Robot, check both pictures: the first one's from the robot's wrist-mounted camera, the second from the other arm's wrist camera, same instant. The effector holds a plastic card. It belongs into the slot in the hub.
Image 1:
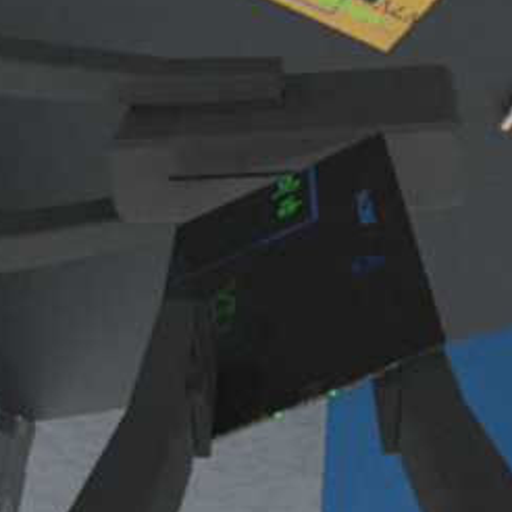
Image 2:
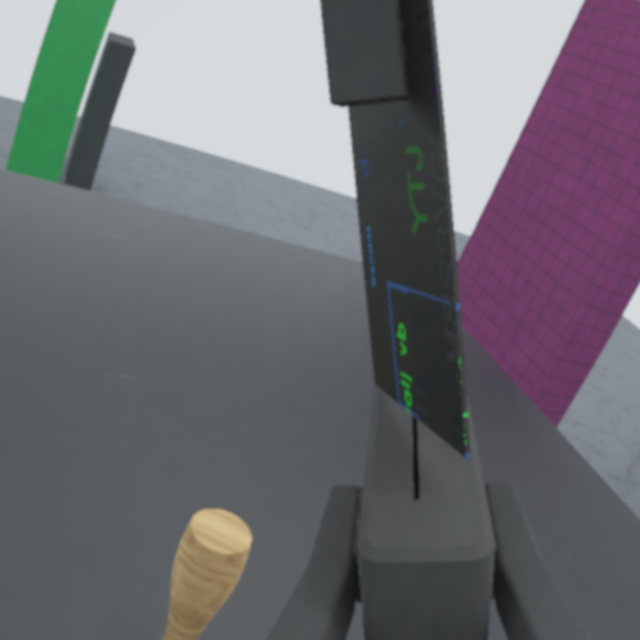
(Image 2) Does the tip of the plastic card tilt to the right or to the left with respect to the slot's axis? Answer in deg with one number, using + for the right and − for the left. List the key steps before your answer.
Tip at (414, 415)
50 mm back along its center line: (393, 180)
If it were straight, that would be at (410, 181)
The difference has a component of 16.8 px to the left
At about 5.06 px/mm, that's 16.8 / 5.06 = 3.3 mm
Its rear end leans asin(3.3 / 50) = 4° that way, so its tip points to the right
Answer: 4
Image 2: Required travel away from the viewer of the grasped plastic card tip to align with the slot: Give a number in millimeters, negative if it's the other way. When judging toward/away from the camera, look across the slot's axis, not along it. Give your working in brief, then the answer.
Image 2: tip at (414, 415), slot at (415, 431)
Image 1: tip at (278, 181), slot at (279, 173)
Let g be the gap along the axis, d the offset away from image 2's camera, and s the offset to the right in image 2
s ≈ 0.0 mm
In image 2 it looks 3.3 mm out along the axis: 0.88 g + 0.47 d = 3.3
In image 1 it looks 0.0 mm across the axis (right is positive): 0.96 d + 0.29 s = 0.0
Solving: g = 3.8 mm, d = 0.0 mm
Answer: 0.0
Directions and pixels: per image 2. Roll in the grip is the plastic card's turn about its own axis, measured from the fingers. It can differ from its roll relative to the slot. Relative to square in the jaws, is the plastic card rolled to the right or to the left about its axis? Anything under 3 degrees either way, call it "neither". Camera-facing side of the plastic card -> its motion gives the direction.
right
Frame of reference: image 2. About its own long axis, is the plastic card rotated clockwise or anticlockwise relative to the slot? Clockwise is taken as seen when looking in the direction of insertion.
anticlockwise
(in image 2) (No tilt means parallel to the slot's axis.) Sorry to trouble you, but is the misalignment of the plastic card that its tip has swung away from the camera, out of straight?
No
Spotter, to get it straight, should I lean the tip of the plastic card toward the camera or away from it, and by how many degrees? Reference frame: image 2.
Away from the camera, 7°
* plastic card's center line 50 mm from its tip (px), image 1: (280, 292)
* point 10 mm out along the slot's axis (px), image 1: (275, 194)
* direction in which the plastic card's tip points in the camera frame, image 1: [-0.02, -0.28, 0.96]
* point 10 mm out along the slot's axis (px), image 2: (414, 389)
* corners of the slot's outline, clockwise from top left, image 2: (411, 383), (416, 382), (420, 496), (413, 496)
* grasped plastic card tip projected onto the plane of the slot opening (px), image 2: (415, 431)
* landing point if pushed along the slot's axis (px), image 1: (279, 173)
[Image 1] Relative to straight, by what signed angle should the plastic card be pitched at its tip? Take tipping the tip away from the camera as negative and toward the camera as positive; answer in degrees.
+6°
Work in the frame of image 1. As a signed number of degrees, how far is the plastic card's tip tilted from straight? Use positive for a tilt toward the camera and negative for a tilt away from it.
-6°
